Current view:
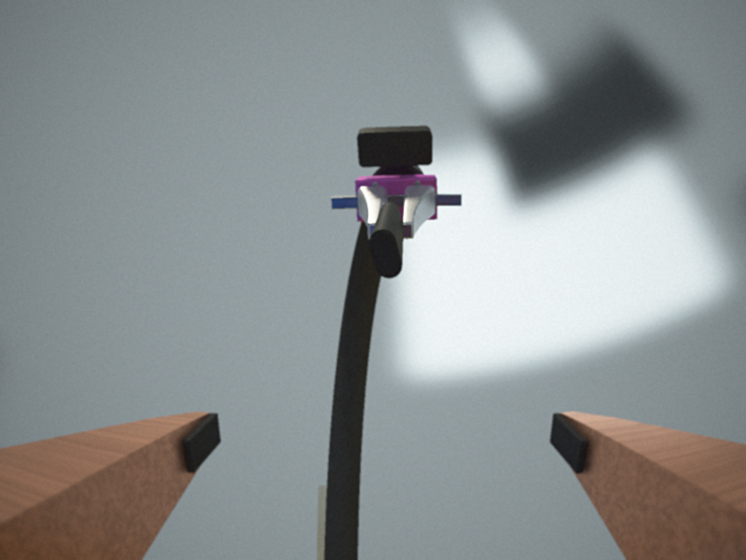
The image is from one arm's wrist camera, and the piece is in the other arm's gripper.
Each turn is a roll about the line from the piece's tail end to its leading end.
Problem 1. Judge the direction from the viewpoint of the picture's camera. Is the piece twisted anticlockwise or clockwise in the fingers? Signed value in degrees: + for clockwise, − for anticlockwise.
-13

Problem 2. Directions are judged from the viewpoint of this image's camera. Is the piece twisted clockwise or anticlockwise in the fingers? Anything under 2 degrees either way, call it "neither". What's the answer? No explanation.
Anticlockwise

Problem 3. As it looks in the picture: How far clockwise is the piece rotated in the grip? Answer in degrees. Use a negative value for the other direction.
-13
